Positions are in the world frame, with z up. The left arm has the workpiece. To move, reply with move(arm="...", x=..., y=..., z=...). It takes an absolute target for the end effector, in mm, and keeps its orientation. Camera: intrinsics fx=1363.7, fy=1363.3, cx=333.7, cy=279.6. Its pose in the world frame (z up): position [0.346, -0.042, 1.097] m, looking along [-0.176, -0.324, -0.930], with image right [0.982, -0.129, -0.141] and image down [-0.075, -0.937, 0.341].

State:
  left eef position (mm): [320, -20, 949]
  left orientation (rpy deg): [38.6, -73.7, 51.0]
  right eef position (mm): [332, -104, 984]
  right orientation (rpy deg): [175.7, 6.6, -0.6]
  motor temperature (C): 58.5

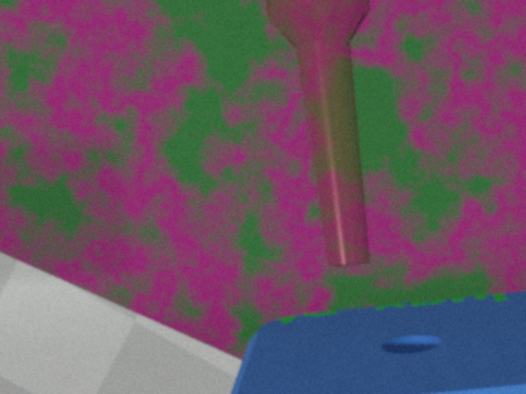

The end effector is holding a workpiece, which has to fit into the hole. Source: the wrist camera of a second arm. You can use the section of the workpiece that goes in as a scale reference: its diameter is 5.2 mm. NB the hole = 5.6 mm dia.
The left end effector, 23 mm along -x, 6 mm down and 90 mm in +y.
move(arm="left", x=297, y=70, z=943)

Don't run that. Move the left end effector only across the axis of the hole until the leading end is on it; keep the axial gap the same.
move(arm="left", x=326, y=-20, z=954)
